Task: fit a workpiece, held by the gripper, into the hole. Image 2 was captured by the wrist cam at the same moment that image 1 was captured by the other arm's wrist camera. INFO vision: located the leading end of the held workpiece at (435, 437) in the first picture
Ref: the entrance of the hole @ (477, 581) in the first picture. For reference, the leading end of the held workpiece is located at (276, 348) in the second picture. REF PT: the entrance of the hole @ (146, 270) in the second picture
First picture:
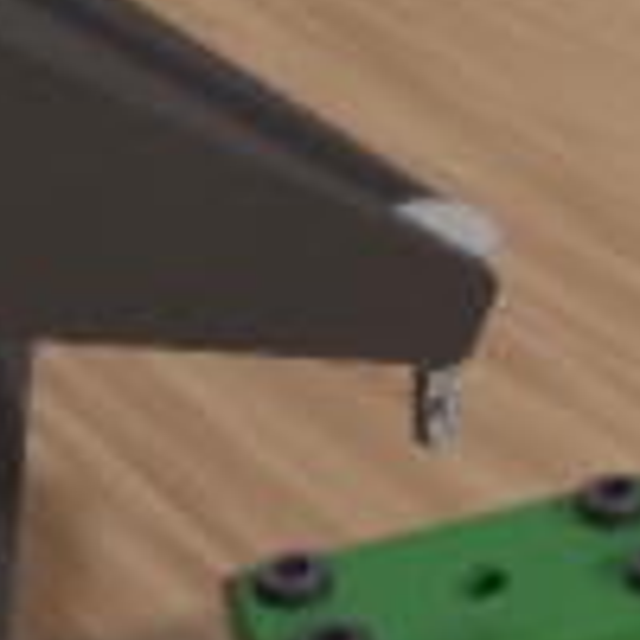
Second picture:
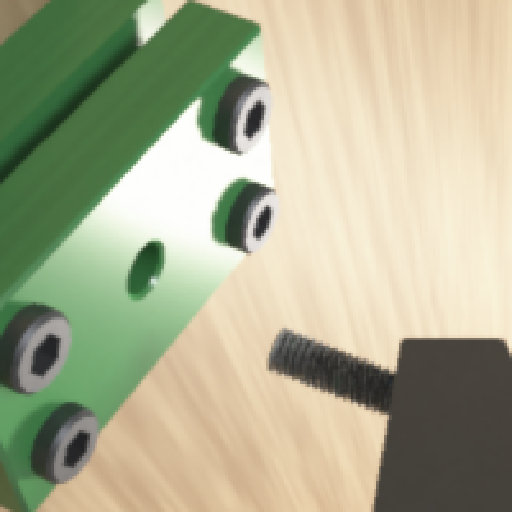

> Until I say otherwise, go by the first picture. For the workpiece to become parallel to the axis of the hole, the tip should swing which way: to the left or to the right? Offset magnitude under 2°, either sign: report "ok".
Right

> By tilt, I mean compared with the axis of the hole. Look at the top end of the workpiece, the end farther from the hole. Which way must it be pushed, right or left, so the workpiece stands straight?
Left

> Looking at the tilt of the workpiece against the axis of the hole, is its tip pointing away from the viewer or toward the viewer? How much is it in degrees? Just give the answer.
Away, 4.5°

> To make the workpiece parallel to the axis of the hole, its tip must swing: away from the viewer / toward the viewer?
Toward
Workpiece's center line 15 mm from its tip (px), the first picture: (438, 271)
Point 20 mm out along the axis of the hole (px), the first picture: (447, 366)
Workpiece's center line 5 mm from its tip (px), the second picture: (333, 371)
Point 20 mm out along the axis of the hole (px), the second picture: (351, 360)
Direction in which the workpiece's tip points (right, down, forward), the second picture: [-0.92, -0.37, 0.16]
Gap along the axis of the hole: 14.1 mm
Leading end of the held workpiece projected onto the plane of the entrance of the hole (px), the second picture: (133, 284)
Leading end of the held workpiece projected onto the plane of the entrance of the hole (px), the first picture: (456, 586)

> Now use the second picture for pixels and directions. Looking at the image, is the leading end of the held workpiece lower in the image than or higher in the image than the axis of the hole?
Lower

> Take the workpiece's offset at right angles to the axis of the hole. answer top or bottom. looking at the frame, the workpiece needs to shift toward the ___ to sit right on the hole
top
